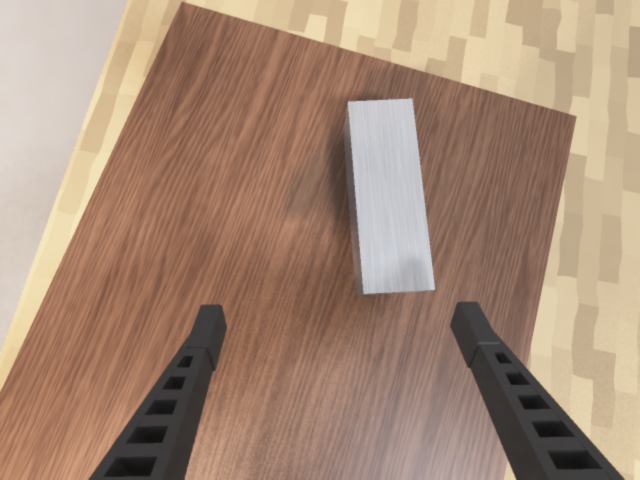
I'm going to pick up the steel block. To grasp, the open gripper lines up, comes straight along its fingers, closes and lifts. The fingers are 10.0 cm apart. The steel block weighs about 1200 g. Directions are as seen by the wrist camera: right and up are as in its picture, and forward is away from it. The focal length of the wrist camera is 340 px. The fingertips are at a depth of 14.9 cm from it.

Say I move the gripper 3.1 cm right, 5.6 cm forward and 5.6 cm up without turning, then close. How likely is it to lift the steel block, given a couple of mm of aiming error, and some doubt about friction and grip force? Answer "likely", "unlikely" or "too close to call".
likely

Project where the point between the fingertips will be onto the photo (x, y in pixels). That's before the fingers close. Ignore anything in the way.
[385, 202]

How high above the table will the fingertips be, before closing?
2.1 cm

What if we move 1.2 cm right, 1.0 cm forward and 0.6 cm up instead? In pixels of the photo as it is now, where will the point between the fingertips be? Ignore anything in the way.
[364, 298]

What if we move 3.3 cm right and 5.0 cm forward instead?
[390, 296]

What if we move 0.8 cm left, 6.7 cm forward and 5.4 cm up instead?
[320, 206]

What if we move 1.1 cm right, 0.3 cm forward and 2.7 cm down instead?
[364, 373]
